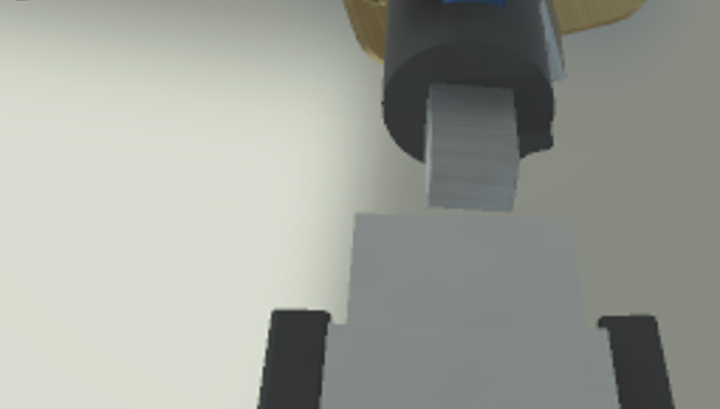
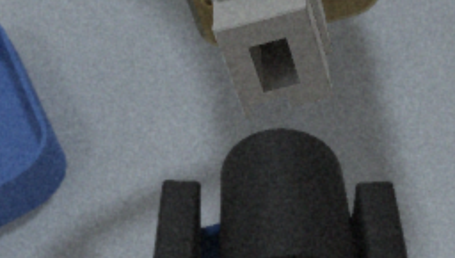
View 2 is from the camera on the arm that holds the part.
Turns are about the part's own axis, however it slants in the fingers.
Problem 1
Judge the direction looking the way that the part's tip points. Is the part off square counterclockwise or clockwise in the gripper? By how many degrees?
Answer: 21 deg counterclockwise

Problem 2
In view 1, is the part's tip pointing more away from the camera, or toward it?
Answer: toward

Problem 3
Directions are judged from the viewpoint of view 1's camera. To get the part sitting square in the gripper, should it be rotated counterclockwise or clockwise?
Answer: counterclockwise
